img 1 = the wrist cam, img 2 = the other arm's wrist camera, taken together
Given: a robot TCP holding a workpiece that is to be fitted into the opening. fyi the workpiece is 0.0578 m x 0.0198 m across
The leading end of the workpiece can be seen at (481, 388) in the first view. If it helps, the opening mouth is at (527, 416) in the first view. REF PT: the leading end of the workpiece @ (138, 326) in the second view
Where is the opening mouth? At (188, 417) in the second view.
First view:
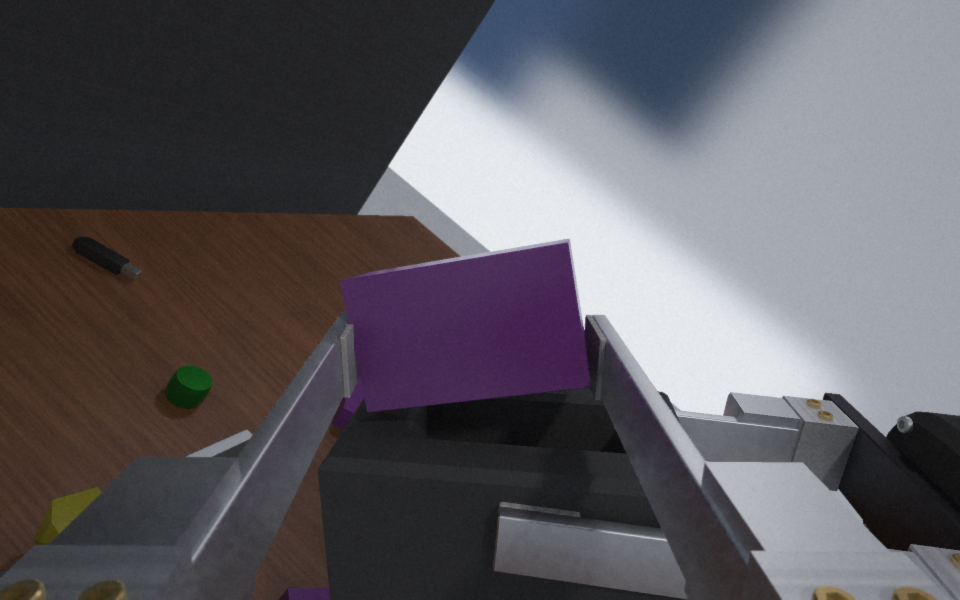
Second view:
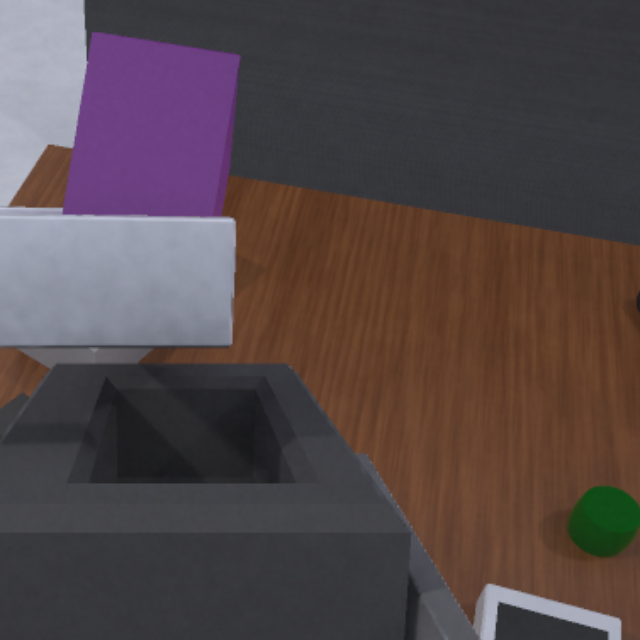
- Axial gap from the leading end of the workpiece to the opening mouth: 12.3 mm
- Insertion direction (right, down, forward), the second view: [0.00, 0.97, 0.24]
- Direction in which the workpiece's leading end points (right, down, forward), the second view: [-0.17, 0.99, 0.03]
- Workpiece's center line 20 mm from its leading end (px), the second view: (158, 204)

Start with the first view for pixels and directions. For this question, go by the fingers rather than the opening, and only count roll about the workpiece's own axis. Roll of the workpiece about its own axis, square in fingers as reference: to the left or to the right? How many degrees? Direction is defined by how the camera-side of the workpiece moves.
11° left
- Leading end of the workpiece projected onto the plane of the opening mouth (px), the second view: (138, 400)
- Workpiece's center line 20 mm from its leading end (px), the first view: (468, 315)
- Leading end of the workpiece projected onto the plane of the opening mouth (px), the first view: (480, 428)

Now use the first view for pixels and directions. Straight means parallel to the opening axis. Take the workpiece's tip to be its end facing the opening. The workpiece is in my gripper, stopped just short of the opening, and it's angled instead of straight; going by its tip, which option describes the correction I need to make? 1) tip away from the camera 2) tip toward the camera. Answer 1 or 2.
1

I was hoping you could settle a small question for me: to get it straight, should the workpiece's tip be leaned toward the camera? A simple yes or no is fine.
No

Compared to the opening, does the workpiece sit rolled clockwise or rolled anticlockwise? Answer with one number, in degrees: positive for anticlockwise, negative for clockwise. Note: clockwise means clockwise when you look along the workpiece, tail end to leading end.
-3
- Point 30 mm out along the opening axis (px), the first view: (531, 318)

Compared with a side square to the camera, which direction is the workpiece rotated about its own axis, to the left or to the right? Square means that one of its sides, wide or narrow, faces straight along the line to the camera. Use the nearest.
Left

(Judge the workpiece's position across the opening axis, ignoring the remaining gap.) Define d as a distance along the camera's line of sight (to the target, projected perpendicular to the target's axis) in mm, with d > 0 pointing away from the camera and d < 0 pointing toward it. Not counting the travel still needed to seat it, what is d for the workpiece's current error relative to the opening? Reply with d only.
-7.5

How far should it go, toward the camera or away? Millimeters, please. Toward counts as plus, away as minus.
-7.5 mm

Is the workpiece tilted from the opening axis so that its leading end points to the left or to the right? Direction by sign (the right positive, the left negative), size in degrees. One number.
11

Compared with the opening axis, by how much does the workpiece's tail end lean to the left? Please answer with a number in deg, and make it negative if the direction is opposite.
11
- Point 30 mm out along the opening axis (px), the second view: (189, 216)

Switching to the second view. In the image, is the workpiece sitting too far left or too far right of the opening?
Left
